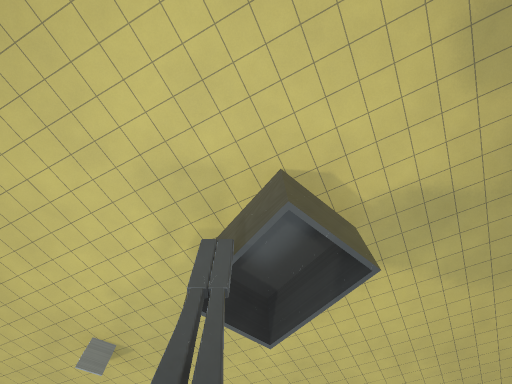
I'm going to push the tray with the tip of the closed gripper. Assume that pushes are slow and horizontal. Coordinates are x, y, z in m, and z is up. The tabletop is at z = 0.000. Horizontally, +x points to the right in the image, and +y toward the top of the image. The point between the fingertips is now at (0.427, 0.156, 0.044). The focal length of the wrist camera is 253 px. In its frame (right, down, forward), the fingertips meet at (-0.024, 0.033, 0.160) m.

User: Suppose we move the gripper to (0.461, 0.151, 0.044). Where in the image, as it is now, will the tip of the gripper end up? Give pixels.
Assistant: (271, 249)

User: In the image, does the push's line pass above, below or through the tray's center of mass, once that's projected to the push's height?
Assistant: Above it

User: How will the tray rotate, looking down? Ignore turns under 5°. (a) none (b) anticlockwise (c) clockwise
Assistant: c

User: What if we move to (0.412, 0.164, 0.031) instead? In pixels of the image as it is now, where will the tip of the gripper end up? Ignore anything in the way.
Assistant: (196, 220)
